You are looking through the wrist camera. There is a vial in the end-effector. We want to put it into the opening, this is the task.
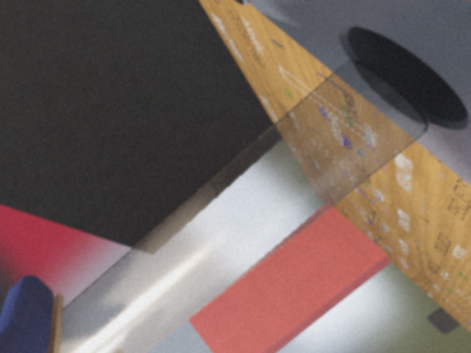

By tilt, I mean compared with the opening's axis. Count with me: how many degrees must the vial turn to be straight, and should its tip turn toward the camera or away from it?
3 degrees, away from the camera.

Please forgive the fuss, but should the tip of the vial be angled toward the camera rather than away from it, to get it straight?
No

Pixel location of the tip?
[389, 91]

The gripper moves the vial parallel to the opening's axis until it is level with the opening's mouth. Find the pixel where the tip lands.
[393, 88]

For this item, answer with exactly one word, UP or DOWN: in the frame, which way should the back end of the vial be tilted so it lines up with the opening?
DOWN

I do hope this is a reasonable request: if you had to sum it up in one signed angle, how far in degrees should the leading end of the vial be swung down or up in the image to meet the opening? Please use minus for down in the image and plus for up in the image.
+2°

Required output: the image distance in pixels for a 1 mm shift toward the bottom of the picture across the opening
8.6

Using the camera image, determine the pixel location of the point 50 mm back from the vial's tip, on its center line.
[121, 314]

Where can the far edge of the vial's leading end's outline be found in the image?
[382, 98]

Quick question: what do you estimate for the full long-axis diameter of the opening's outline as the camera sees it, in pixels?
147 px

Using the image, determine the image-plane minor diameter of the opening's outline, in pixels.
46 px

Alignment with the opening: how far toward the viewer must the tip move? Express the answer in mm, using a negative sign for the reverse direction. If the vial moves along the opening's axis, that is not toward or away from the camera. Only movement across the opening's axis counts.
4.8

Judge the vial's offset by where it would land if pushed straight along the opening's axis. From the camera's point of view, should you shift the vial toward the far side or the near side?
The near side

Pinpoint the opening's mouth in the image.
[398, 78]

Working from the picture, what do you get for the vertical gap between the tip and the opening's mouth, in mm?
0.5 mm

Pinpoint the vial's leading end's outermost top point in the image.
[354, 61]
